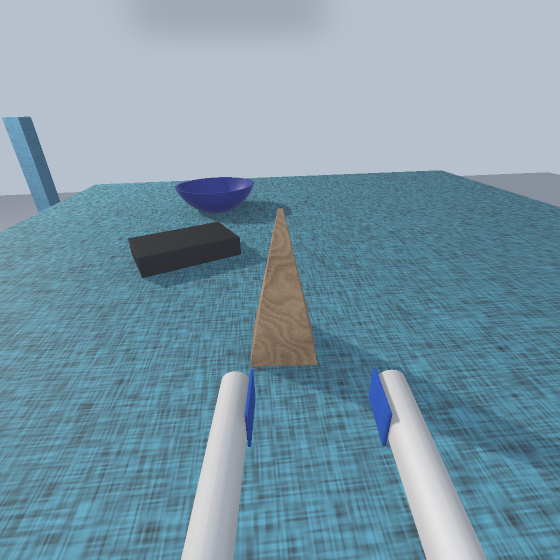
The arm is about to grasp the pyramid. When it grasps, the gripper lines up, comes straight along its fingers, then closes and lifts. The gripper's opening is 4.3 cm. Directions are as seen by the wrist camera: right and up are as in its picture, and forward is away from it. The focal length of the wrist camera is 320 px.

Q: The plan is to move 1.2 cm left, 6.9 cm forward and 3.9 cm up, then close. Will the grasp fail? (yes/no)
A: yes
